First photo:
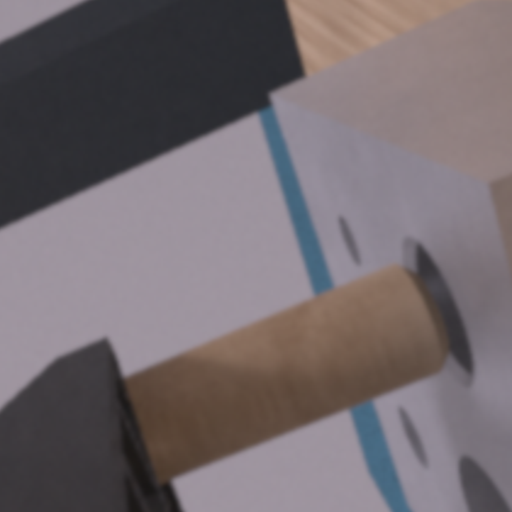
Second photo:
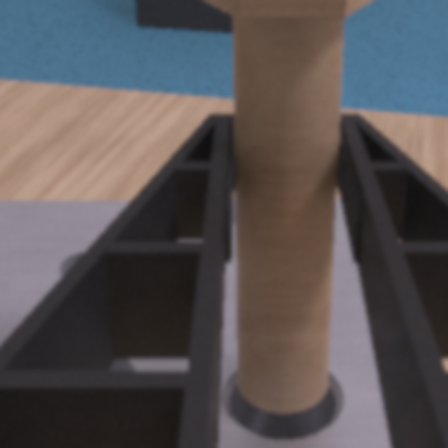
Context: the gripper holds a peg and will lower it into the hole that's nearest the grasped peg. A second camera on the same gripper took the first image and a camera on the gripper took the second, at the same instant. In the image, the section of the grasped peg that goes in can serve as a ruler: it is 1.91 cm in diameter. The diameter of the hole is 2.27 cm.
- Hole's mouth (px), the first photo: [436, 312]
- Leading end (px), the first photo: [427, 313]
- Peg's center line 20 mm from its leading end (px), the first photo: [308, 362]
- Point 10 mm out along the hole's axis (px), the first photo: [375, 336]
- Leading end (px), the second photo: [282, 388]
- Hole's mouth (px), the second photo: [282, 395]
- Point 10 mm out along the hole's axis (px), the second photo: [283, 357]
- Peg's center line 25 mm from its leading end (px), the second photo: [284, 290]
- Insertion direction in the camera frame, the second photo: [0.00, 0.91, 0.42]
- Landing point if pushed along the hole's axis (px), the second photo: [282, 392]
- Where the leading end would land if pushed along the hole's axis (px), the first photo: [434, 310]
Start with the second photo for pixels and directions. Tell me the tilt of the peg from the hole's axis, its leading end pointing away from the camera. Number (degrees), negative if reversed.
+0.5
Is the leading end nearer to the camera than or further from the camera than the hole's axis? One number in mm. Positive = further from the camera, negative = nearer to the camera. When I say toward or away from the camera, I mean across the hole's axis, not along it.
+1
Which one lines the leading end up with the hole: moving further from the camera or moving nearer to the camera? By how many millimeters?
1 mm nearer
